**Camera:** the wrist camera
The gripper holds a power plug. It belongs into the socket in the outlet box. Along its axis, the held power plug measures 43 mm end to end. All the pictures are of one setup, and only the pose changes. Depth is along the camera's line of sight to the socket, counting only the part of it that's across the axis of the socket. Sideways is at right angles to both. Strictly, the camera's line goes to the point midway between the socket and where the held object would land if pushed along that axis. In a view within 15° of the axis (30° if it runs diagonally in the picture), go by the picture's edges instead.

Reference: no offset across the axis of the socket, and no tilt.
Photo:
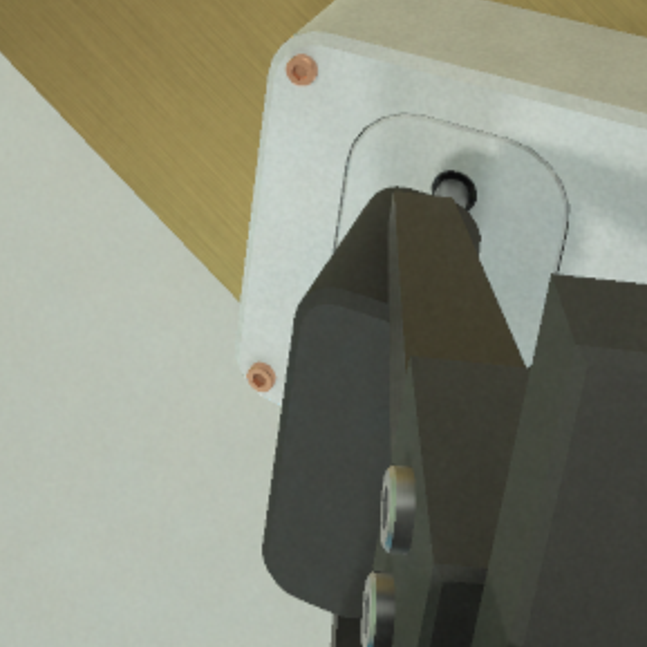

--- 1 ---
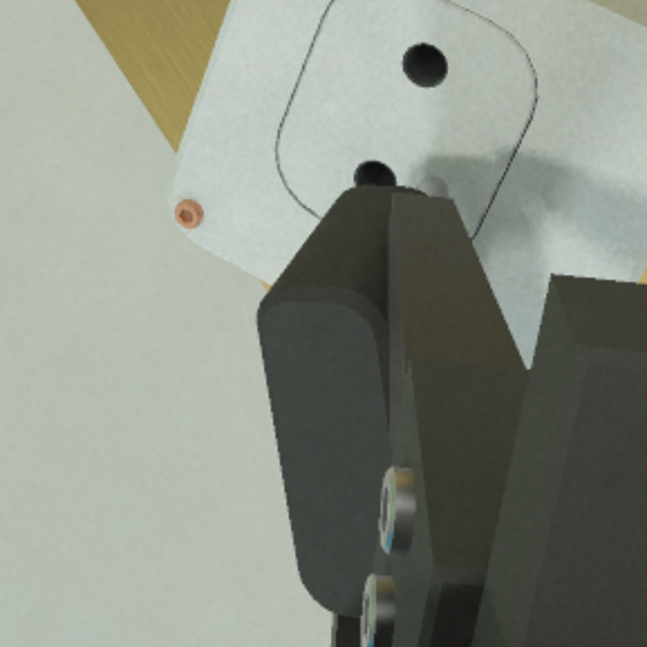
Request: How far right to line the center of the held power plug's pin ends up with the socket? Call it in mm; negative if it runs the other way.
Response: -13.8
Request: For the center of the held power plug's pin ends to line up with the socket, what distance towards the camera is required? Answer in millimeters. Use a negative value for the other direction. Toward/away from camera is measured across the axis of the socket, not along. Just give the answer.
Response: 12.7
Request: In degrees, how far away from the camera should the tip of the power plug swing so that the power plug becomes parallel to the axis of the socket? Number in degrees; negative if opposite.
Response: 0
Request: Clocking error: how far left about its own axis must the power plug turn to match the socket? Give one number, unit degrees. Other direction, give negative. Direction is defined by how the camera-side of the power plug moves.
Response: -29
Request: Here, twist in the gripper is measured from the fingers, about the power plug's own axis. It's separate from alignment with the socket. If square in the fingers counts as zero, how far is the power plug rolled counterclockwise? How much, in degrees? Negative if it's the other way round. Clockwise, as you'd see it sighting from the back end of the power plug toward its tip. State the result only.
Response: 16
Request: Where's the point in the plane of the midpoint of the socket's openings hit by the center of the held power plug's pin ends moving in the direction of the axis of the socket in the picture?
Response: [444, 249]

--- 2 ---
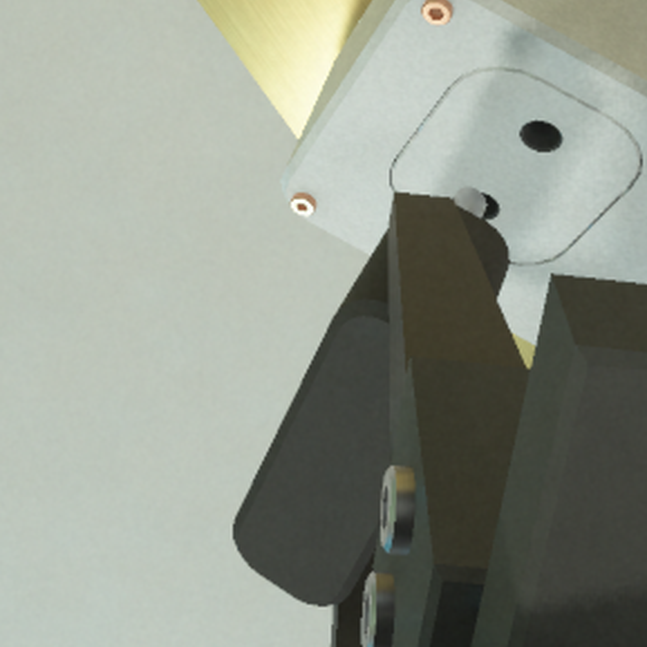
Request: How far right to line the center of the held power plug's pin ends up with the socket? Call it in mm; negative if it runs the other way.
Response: 6.4
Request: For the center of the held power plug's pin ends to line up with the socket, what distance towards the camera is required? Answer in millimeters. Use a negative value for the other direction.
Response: -3.3
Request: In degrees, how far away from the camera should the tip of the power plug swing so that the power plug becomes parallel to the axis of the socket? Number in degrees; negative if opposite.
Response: -19
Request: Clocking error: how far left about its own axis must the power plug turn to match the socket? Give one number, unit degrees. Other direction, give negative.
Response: -8
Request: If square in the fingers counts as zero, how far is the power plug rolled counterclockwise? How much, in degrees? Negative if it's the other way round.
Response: -15
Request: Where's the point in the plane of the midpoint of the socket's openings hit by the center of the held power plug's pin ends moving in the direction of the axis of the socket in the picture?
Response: [471, 146]

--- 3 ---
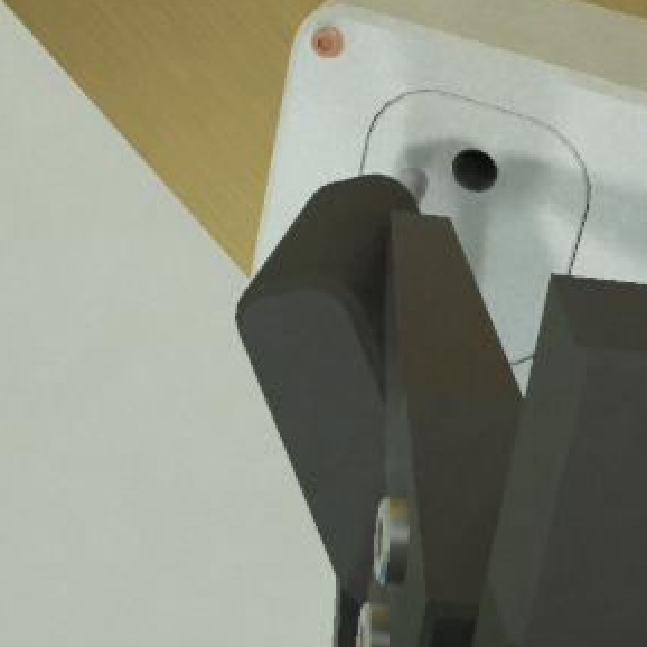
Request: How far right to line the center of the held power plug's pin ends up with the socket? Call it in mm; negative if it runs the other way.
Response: 2.0
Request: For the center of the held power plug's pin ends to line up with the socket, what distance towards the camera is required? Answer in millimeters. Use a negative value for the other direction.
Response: 2.2
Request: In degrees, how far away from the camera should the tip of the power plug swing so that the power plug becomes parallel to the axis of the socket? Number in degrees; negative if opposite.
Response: -1
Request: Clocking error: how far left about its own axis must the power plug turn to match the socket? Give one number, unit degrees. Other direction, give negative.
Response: -32
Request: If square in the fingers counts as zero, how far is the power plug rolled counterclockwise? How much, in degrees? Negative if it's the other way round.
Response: 29
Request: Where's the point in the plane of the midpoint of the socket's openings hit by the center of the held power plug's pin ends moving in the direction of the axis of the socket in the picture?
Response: [440, 236]

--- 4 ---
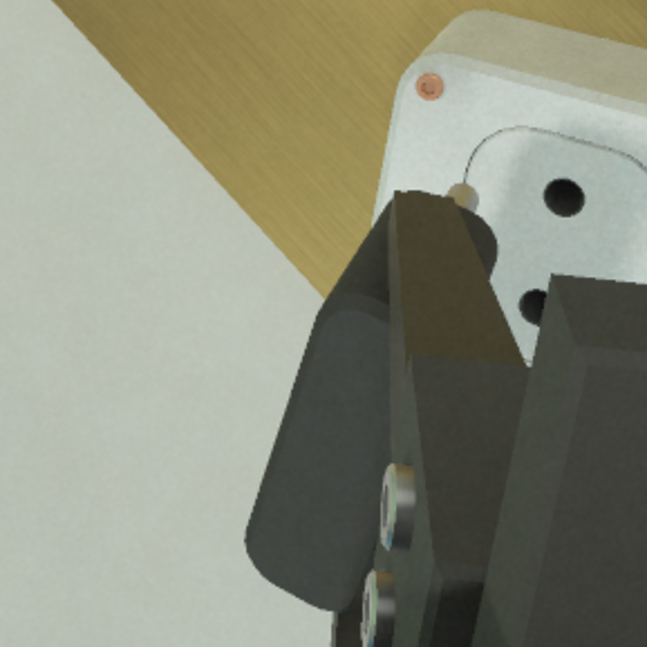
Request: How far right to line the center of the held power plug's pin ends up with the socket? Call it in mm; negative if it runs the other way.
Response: 14.0
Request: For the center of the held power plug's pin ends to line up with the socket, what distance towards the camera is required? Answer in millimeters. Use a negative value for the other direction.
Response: -4.6
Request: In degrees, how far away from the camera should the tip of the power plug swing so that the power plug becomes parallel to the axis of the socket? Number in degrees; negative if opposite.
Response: 3
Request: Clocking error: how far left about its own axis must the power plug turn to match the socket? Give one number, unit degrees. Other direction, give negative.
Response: 8
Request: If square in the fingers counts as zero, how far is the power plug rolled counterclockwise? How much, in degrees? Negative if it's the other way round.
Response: -9
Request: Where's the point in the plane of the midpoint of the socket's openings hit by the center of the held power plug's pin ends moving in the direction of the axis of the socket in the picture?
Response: [477, 189]

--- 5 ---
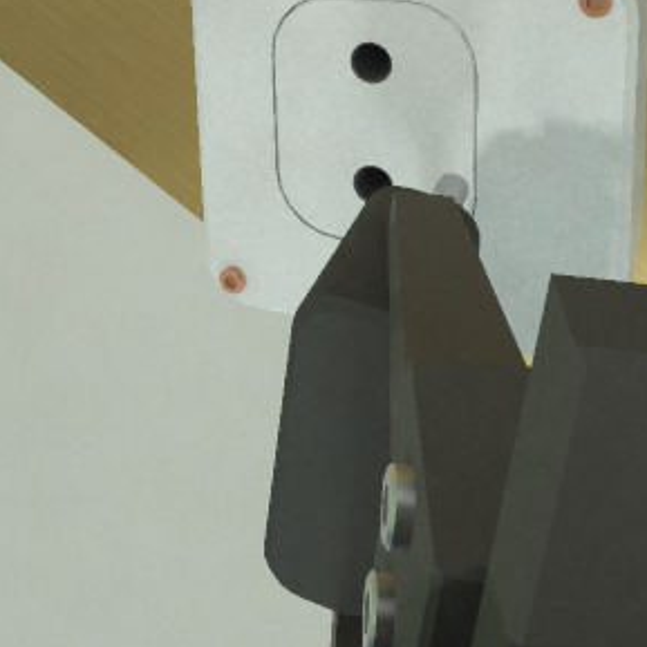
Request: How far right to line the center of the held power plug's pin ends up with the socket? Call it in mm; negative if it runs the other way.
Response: -13.2
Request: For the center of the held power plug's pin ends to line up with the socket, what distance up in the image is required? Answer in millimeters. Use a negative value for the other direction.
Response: 12.1
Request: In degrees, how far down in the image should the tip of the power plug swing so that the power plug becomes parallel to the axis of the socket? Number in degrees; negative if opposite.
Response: 2
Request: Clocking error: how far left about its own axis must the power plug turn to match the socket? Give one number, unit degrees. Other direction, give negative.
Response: 9
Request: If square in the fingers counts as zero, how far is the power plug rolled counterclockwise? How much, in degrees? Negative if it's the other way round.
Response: 0
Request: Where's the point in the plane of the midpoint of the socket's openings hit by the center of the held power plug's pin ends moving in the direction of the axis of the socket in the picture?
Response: [459, 215]

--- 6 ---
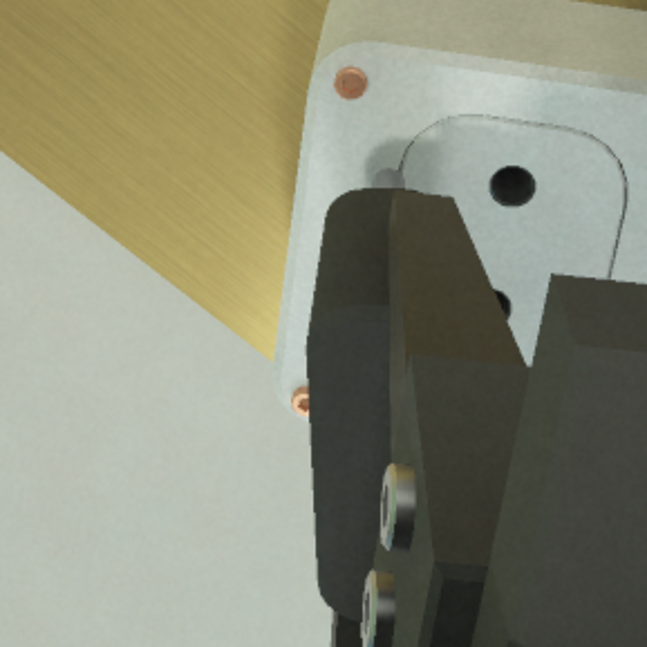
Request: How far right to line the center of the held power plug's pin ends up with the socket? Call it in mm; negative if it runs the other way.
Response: 14.9
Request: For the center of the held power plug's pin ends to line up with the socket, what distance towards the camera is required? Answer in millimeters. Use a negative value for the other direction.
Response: -1.3
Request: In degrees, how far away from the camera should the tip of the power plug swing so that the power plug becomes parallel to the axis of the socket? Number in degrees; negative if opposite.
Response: 0
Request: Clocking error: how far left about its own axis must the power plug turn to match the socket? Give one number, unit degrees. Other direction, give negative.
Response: -9
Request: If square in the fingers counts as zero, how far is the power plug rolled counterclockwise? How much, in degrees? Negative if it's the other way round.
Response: 10
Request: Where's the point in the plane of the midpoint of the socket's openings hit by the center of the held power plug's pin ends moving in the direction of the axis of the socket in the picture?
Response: [390, 243]

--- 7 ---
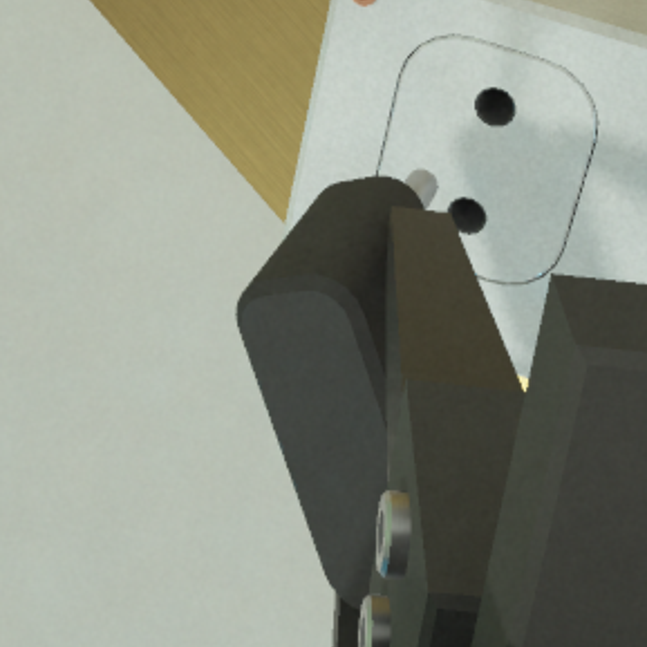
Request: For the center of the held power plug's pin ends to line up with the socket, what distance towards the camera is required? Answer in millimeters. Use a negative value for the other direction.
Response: 2.9
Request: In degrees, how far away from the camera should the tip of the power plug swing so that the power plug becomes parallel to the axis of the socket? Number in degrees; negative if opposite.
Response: 0
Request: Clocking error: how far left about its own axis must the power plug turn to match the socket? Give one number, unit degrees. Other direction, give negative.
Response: -31
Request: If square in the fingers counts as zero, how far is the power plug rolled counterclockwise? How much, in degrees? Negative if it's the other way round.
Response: 27
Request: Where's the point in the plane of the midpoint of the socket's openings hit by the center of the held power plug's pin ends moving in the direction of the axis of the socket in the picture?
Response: [477, 180]
